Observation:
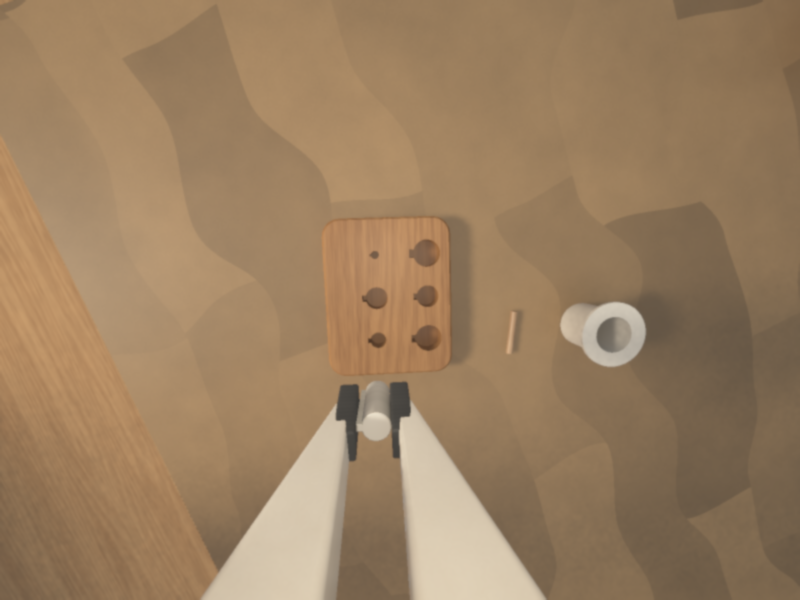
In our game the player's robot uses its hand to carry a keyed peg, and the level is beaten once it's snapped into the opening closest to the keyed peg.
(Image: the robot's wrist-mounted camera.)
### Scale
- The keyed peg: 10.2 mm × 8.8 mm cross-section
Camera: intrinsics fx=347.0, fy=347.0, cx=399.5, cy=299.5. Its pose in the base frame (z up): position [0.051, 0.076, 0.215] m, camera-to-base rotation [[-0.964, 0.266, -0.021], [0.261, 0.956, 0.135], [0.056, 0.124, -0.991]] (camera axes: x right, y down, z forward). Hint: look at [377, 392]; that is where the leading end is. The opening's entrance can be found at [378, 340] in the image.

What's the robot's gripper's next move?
It's lined up and straight, so guide it straight in.
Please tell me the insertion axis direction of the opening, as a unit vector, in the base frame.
[0.00, 0.00, -1.00]
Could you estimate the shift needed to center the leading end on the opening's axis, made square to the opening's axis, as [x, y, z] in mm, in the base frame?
[0.2, 0.2, 0.0]
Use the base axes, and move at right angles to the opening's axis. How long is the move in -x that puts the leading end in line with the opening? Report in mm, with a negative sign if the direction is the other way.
-0.2
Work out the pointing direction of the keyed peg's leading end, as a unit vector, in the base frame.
[-0.01, 0.00, -1.00]
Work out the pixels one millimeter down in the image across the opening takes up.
1.6
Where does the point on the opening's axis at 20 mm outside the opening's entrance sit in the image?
[378, 349]
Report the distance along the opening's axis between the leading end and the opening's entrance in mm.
Can't tell exactly when looking along the axis: about 65 to 87 mm. A look from the side would help.
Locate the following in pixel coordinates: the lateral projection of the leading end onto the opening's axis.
[377, 392]
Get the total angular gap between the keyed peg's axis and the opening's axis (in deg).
0
